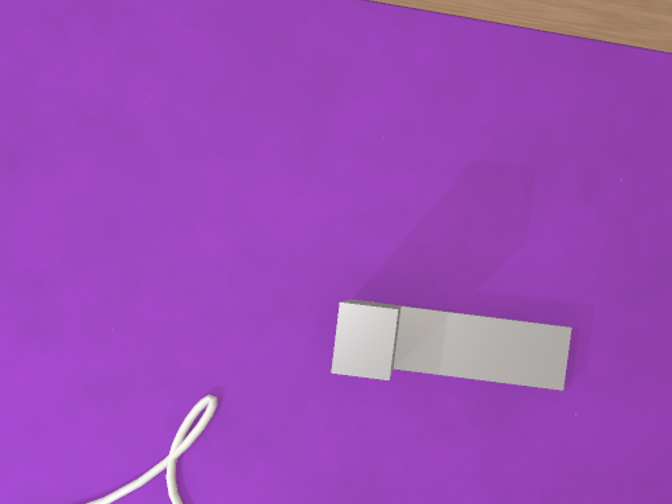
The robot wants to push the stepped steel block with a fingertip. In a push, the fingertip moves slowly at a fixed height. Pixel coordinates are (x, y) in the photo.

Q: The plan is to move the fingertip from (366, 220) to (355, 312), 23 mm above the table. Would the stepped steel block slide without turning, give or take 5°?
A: No.
